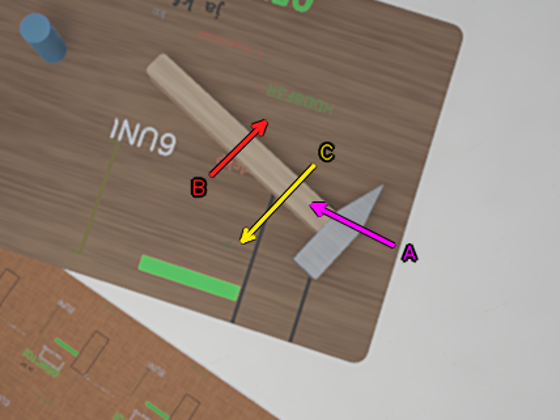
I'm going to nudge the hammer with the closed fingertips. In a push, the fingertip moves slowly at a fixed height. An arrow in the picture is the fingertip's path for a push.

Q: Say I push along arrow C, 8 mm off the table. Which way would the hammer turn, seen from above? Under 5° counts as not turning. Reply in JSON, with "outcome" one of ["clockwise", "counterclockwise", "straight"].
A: {"outcome": "counterclockwise"}
